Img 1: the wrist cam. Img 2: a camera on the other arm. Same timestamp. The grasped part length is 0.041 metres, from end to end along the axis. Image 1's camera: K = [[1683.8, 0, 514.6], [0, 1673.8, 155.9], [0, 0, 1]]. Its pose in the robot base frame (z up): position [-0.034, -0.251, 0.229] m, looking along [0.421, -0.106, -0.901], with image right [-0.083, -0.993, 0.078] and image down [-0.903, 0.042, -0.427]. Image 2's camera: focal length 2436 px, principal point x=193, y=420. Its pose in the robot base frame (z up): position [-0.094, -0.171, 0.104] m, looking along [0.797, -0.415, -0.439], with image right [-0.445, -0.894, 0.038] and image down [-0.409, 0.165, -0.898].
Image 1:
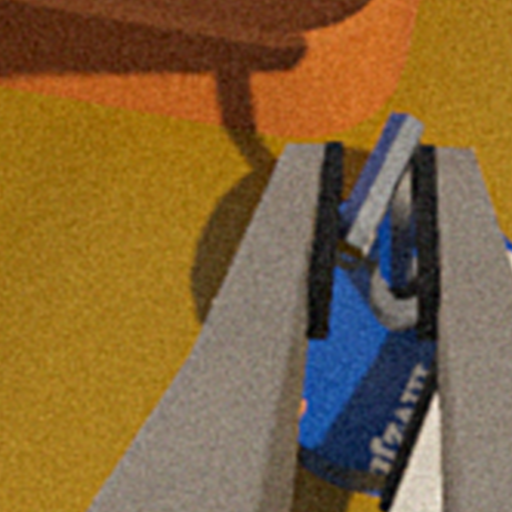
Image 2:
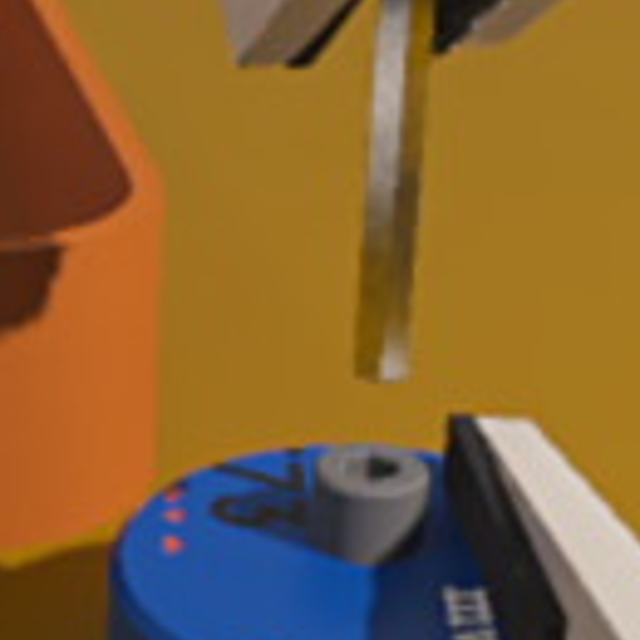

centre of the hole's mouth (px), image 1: x=402, y=284
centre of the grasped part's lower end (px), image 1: x=396, y=273
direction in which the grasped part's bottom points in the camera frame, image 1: [-0.07, 0.43, 0.90]
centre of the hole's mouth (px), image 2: x=370, y=465
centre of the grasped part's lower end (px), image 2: x=378, y=372
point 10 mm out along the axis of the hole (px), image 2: x=380, y=345
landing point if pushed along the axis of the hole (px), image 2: x=370, y=478
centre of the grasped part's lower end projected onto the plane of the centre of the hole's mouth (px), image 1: x=395, y=297

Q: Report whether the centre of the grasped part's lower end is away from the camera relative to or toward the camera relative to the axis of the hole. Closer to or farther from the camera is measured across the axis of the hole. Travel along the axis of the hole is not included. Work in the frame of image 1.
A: toward

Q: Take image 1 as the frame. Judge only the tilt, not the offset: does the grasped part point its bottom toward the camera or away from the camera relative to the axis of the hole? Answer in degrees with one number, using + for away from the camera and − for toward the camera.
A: -0.1
